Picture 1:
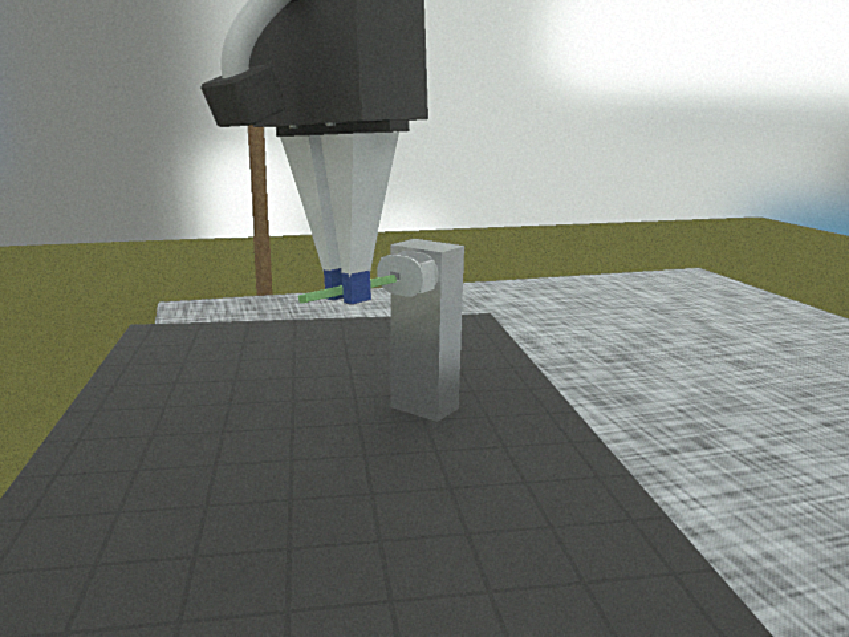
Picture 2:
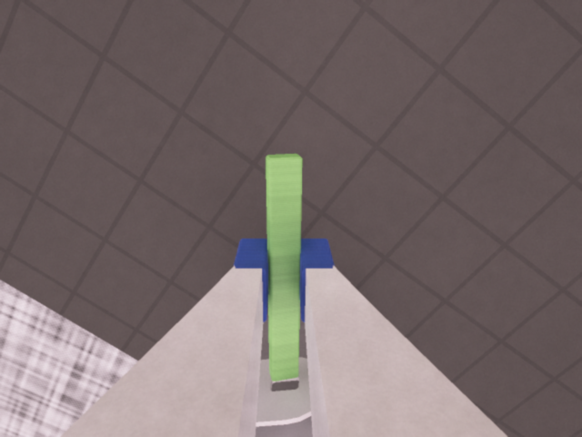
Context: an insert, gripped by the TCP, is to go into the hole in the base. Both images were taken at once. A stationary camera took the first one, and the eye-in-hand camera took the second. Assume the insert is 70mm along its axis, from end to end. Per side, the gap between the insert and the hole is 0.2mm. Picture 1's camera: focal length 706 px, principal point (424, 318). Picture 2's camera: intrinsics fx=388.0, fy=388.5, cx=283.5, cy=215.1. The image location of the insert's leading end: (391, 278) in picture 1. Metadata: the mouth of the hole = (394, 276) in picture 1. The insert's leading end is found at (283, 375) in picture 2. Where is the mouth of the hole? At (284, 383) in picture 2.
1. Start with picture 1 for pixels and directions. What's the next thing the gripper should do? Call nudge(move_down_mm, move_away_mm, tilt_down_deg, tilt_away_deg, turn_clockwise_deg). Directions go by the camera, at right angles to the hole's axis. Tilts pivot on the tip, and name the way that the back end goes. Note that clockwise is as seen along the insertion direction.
nudge(-1.3, -0.6, 4, -10, 17)
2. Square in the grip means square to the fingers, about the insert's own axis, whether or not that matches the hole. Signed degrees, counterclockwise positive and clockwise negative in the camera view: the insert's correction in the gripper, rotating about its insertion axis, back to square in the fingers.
-13°
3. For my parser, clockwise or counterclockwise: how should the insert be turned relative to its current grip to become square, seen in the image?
clockwise
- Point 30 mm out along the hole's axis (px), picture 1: (364, 285)
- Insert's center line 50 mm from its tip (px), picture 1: (329, 292)
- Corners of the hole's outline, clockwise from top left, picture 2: (271, 378), (299, 376), (298, 389), (269, 391)
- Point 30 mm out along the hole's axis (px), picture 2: (265, 302)
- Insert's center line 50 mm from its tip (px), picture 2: (283, 228)
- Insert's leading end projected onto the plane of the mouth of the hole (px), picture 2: (285, 380)
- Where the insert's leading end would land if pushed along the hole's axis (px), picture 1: (393, 278)
